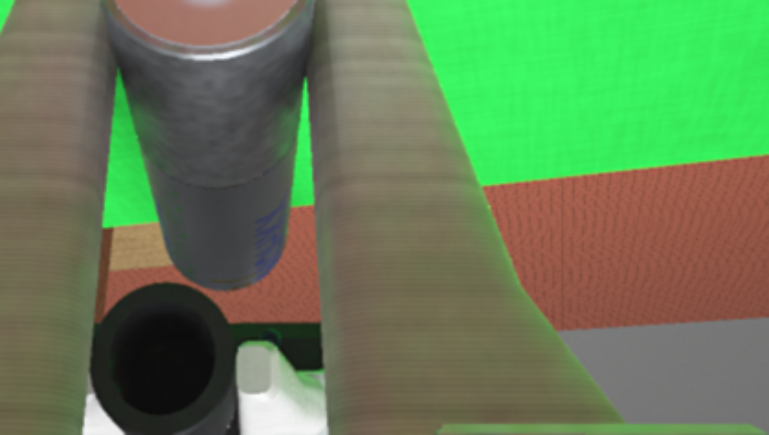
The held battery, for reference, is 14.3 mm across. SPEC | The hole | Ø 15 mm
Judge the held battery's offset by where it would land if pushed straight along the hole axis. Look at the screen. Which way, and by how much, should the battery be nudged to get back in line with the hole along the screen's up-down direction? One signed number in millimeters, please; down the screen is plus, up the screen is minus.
+8 mm
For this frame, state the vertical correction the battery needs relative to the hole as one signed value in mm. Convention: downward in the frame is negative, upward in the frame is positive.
-8 mm
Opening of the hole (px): (162, 356)
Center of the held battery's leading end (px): (225, 228)
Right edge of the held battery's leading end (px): (287, 228)
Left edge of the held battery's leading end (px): (163, 229)
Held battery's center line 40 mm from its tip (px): (212, 43)
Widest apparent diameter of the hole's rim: 115 px
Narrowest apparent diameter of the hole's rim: 105 px
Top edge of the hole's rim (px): (165, 301)
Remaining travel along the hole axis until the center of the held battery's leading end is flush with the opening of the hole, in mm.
Can't tell exactly when looking along the axis: roughly 23 to 37 mm. A look from the side would help.
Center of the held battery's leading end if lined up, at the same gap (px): (138, 297)
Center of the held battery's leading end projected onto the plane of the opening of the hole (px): (230, 299)
